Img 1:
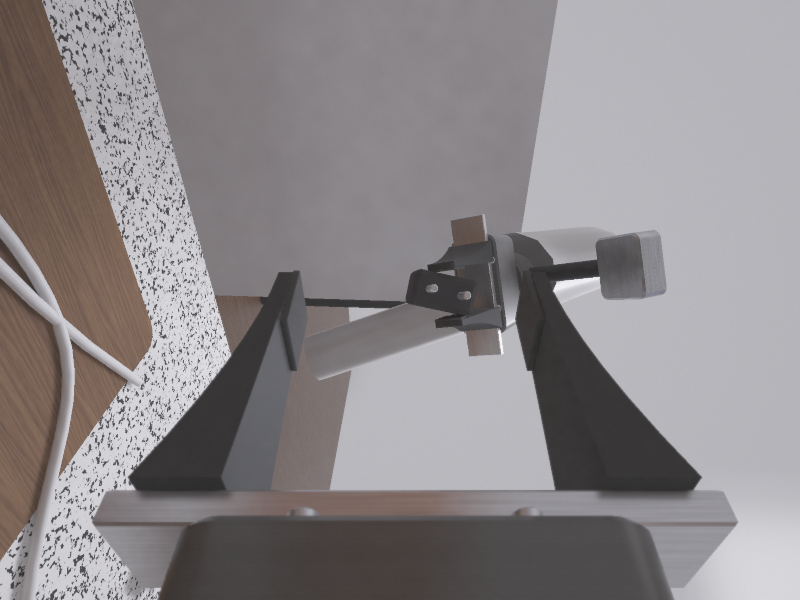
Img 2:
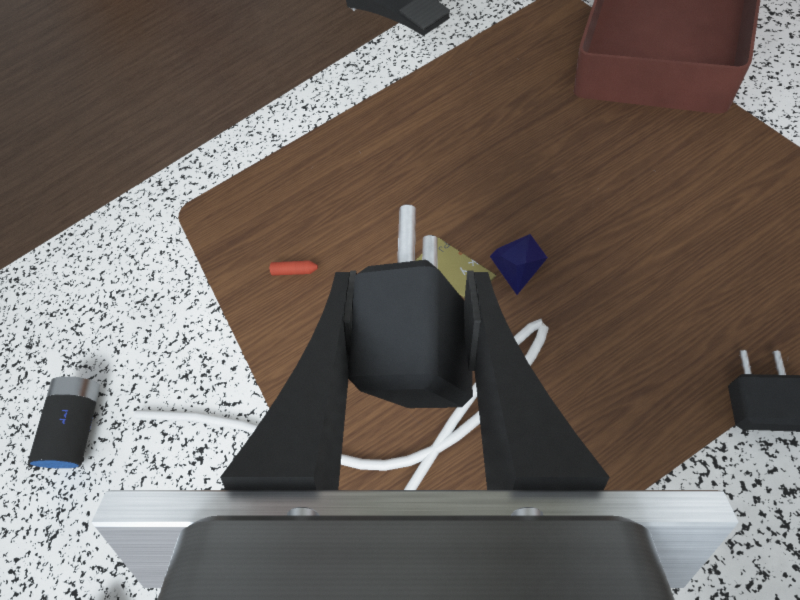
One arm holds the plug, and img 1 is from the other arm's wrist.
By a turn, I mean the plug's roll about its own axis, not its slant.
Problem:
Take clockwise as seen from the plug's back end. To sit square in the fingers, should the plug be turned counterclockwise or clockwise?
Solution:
clockwise
